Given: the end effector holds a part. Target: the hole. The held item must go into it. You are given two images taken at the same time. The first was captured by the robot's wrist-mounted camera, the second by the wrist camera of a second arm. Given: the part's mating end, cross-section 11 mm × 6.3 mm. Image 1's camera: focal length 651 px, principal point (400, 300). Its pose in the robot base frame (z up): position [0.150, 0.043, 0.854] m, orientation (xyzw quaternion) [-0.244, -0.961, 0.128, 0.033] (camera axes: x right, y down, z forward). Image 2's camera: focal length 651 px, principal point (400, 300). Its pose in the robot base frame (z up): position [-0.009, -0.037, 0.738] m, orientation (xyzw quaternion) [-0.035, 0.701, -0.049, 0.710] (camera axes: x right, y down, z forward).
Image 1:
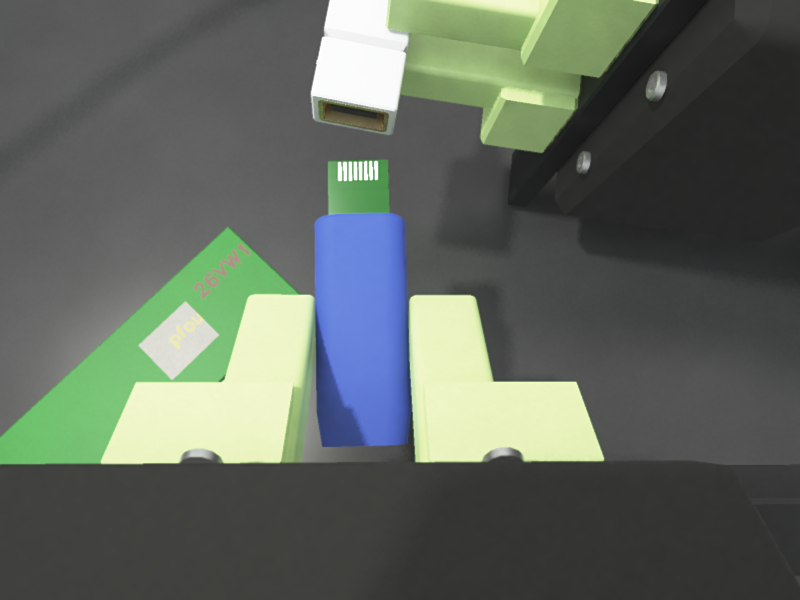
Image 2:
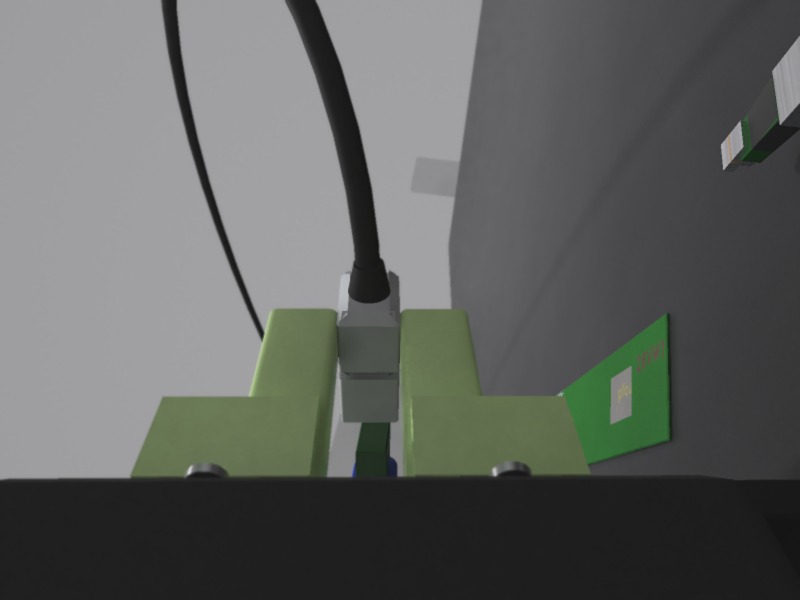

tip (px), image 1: (358, 165)
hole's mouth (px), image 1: (353, 116)
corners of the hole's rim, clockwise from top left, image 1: (322, 101), (384, 113), (382, 130), (323, 118)
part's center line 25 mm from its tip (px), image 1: (361, 296)
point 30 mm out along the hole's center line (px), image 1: (324, 267)
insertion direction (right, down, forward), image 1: [0.16, -0.97, 0.19]
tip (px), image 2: (373, 435)
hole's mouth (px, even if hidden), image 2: (370, 395)
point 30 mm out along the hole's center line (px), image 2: (372, 487)
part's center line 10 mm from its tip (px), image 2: (373, 473)
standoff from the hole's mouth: 9.4 mm
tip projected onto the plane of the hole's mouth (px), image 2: (373, 404)
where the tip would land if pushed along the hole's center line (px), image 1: (367, 120)
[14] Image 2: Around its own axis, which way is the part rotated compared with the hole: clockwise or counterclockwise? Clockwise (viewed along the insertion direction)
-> counterclockwise
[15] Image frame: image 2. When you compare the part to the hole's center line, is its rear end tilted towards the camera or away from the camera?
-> towards
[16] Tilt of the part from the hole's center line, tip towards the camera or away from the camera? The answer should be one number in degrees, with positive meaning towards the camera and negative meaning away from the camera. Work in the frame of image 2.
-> -11
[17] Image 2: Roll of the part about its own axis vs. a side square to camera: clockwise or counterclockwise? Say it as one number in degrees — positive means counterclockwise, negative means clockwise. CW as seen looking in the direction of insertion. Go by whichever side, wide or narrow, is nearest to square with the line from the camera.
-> +6
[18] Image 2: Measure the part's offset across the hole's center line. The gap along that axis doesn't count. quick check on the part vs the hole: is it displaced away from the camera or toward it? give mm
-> toward the camera, 2.7 mm
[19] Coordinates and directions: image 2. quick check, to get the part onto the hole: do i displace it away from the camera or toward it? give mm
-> away from the camera, 2.7 mm
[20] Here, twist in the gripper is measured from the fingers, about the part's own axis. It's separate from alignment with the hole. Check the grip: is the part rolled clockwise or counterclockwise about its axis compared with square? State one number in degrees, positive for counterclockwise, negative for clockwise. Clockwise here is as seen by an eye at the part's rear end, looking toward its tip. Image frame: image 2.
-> +2
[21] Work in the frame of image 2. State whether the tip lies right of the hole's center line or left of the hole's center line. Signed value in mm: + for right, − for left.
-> +0.5
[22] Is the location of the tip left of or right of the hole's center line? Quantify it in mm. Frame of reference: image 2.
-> 0.5 mm right
